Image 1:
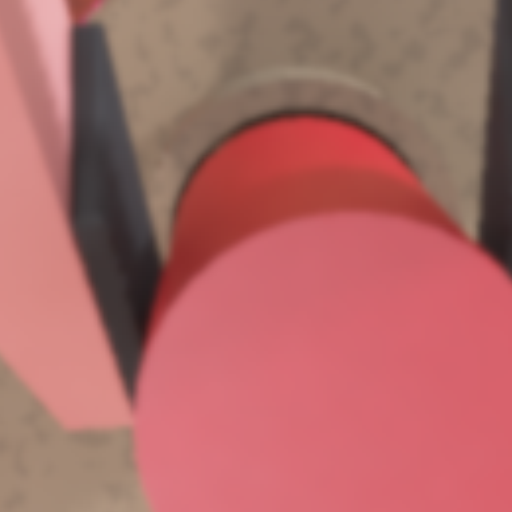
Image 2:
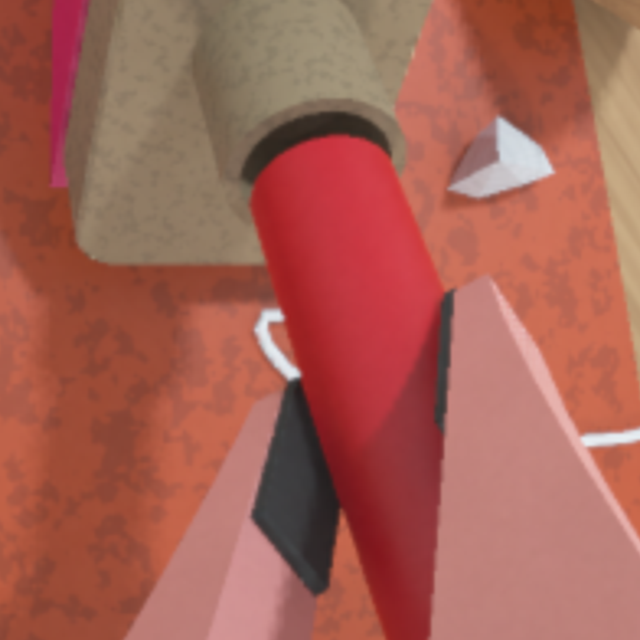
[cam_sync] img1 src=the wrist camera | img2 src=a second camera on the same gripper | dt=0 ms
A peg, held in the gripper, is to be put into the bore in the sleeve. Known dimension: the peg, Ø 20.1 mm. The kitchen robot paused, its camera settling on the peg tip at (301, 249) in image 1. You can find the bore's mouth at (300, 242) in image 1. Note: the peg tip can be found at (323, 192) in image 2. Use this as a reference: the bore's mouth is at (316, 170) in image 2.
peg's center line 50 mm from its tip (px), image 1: (330, 359)
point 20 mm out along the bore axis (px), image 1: (309, 275)
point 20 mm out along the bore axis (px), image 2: (354, 279)
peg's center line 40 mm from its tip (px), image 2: (410, 434)
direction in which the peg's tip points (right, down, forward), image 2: [-0.32, -0.64, 0.70]
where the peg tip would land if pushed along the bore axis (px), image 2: (315, 171)
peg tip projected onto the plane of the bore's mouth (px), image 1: (299, 243)
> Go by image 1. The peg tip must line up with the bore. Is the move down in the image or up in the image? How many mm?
up, 0.1 mm
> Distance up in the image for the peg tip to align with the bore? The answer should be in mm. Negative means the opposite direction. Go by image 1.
0.1
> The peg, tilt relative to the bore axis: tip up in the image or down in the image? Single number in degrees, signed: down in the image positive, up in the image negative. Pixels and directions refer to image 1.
0
